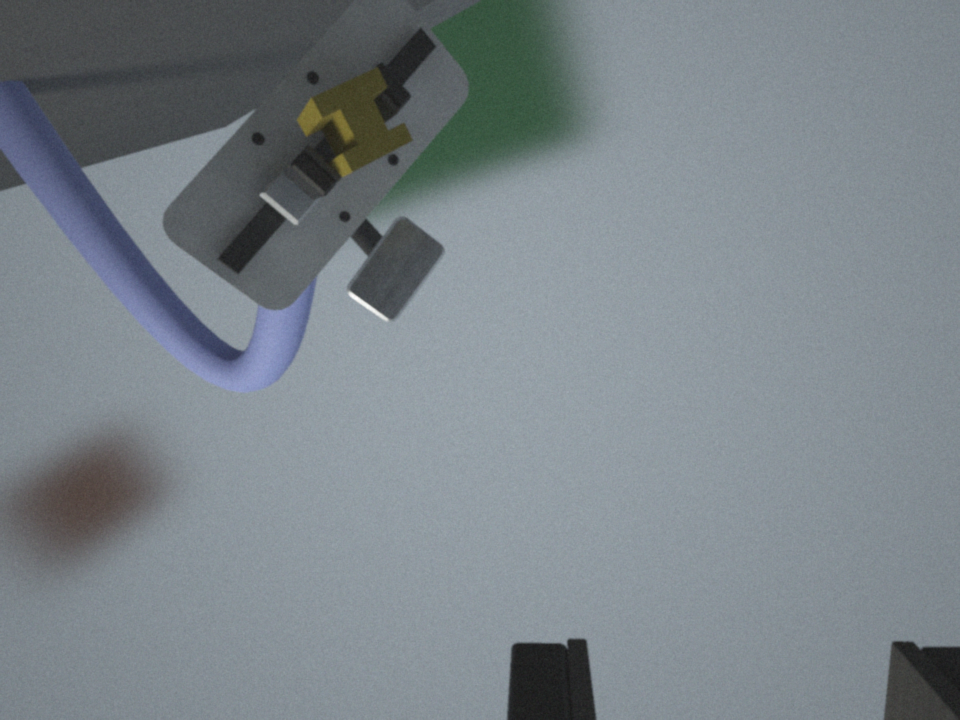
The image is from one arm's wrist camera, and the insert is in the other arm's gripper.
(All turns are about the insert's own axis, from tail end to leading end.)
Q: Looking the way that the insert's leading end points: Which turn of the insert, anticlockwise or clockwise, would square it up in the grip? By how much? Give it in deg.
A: Clockwise, 20°
